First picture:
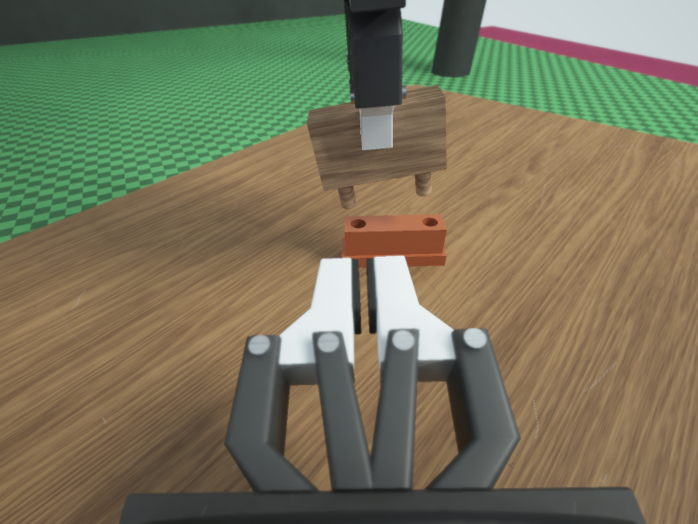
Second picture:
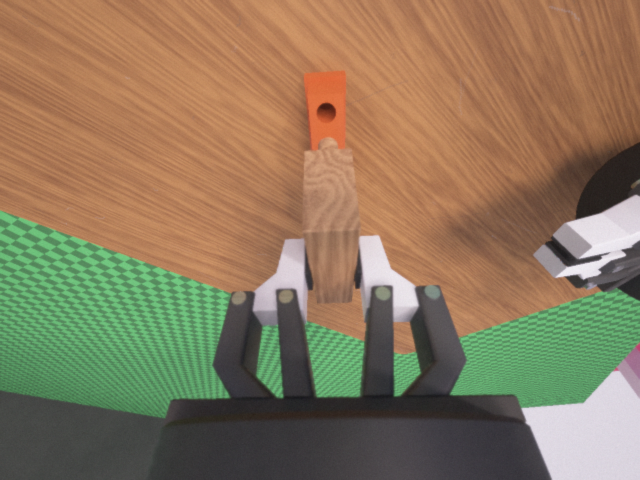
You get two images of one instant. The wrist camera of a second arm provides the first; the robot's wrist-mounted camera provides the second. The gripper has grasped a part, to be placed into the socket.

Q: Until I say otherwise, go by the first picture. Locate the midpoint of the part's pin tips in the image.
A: (386, 199)
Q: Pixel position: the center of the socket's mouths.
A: (394, 222)
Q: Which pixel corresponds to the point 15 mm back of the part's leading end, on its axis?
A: (382, 173)
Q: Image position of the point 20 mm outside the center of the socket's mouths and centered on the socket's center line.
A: (396, 190)
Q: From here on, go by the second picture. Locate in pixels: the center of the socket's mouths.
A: (328, 154)
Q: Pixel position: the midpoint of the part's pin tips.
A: (329, 180)
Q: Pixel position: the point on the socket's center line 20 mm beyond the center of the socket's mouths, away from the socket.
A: (328, 177)
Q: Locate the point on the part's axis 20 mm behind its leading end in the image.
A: (330, 213)
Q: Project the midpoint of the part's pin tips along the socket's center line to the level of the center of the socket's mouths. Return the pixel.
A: (328, 163)
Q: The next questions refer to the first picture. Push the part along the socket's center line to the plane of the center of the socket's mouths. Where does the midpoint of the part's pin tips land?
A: (384, 223)
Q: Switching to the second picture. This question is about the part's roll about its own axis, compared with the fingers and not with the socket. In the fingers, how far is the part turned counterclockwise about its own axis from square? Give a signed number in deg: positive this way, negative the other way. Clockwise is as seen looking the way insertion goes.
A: 0
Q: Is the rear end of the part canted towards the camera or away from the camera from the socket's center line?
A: Away
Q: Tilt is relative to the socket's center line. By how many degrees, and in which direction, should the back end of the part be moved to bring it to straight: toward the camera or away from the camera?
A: 10°, toward the camera
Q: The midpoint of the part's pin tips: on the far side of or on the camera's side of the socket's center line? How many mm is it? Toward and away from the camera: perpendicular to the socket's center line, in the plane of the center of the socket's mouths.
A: 5.1 mm to the far side
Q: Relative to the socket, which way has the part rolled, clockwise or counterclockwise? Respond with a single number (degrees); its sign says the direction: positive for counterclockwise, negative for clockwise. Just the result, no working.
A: 0
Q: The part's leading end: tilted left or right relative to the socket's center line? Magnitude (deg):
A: 0 degrees
